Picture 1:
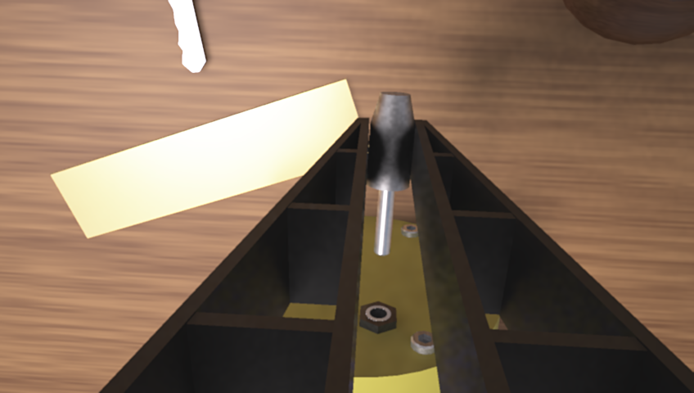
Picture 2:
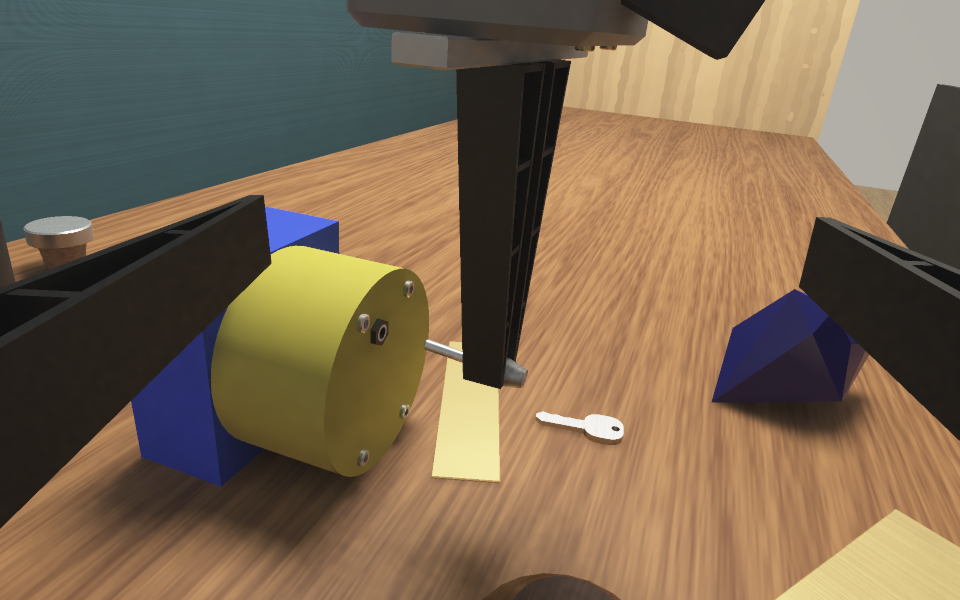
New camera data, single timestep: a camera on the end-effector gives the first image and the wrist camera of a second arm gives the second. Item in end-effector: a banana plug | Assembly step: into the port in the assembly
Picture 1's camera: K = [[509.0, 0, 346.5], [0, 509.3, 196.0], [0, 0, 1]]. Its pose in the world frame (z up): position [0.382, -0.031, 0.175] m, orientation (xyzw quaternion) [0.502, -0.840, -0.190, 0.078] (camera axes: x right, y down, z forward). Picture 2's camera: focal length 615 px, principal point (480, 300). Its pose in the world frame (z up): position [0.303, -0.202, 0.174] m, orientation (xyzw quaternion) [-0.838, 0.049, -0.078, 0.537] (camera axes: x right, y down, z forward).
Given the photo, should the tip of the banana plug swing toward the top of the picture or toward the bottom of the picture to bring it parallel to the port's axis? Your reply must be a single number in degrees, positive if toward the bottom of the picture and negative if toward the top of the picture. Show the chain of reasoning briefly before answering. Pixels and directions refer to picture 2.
Tip at (425, 343)
30 mm back along its center line: (500, 370)
If it were straight, that would be at (502, 363)
The difference has a component of 7.0 px toward the bottom of the picture
At about 2.83 px/mm, that's 7.0 / 2.83 = 2.5 mm
Its tail end leans asin(2.5 / 30) = 5° that way, so its tip points toward the top of the picture
Answer: 5

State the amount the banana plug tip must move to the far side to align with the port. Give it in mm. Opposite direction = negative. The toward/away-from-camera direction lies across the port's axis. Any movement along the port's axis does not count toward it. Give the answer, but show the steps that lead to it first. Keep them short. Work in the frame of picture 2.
Picture 2: tip at (425, 343), port at (382, 332)
Picture 1: tip at (381, 253), port at (378, 313)
Let g be the gap along the axis, d the offset away from picture 2's camera, and s the offset downward in picture 2
s ≈ 0.0 mm
In picture 2 it looks 16.2 mm out along the axis: 0.91 g + 0.42 d = 16.2
In picture 1 it looks 0.0 mm across the axis (right is positive): -0.87 d + 0.49 s = 0.0
Solving: g = 17.8 mm, d = 0.0 mm
Answer: 0.0

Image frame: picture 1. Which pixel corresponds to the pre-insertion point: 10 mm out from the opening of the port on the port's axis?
(380, 280)

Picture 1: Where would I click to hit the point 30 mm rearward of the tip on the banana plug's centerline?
(392, 134)

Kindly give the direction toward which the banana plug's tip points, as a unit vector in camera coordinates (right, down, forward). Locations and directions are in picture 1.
[-0.05, 0.94, 0.32]

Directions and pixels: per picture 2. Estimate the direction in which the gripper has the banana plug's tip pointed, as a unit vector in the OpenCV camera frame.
[-0.91, -0.30, 0.28]

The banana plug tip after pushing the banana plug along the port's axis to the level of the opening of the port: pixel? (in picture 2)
(382, 332)

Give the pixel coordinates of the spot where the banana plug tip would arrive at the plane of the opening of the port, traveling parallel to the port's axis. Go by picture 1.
(378, 313)

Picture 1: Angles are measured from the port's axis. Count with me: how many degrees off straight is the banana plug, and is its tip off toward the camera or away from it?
5 degrees, toward the camera.

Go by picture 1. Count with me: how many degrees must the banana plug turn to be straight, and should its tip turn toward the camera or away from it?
5 degrees, away from the camera.
